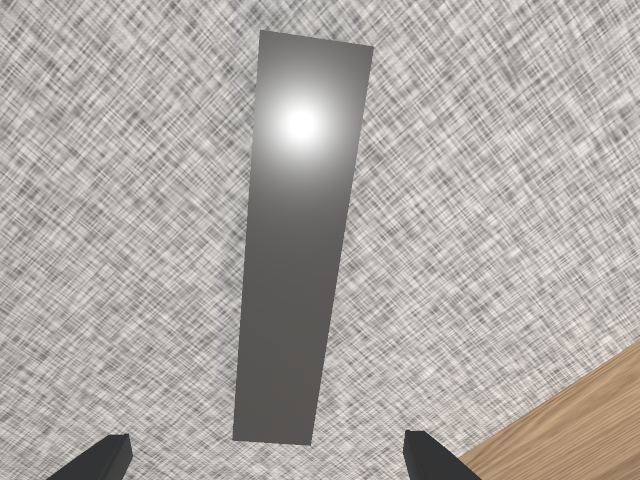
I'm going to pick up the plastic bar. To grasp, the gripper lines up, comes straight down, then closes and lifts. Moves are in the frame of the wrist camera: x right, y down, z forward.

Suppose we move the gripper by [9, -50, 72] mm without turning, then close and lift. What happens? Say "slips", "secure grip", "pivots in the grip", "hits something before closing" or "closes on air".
secure grip

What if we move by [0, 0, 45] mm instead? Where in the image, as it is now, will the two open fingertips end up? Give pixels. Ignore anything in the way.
[182, 389] and [382, 388]

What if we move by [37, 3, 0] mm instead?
[251, 453] and [519, 449]

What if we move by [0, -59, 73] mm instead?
[201, 246] and [373, 247]

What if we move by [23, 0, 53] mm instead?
[241, 382] and [431, 381]

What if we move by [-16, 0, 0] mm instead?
[79, 444] and [352, 440]
